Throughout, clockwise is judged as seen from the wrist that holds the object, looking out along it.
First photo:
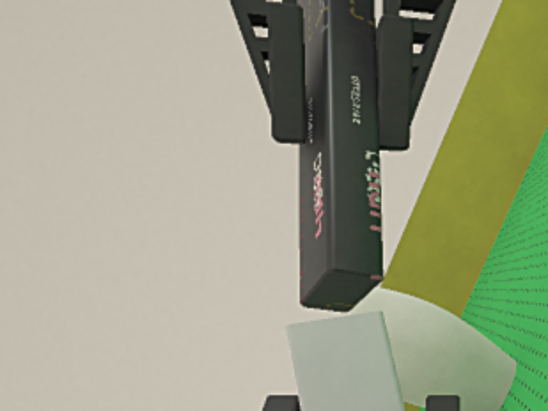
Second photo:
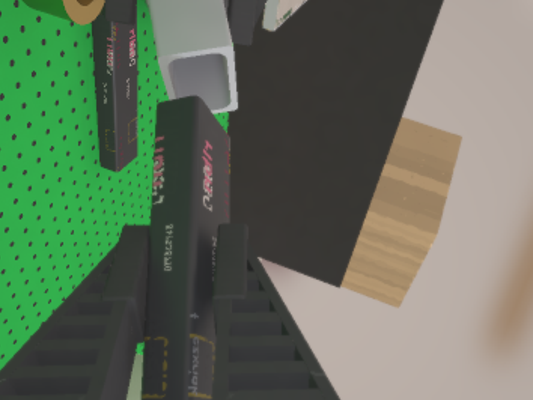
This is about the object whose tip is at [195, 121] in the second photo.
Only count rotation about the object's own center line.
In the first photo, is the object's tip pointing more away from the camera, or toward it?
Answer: toward
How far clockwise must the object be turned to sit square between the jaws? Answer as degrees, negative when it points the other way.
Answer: 18
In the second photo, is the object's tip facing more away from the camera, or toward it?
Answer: away
